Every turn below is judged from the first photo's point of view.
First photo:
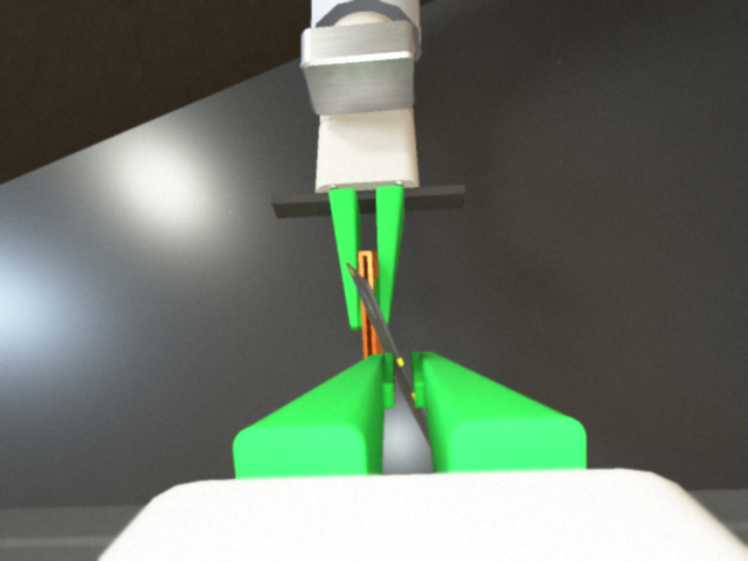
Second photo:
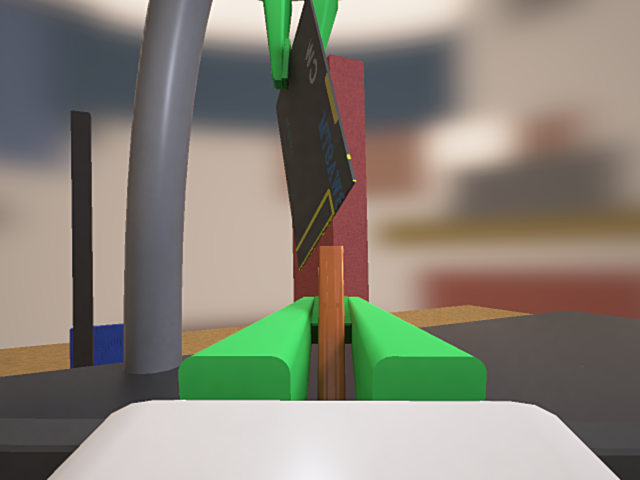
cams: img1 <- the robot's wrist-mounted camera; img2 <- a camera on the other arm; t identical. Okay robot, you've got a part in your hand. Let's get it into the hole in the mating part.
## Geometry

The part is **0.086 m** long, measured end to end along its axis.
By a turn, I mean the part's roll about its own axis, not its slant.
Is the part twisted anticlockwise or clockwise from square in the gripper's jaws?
Anticlockwise
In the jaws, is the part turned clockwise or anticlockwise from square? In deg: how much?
19.6° anticlockwise
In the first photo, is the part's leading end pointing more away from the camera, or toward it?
Away
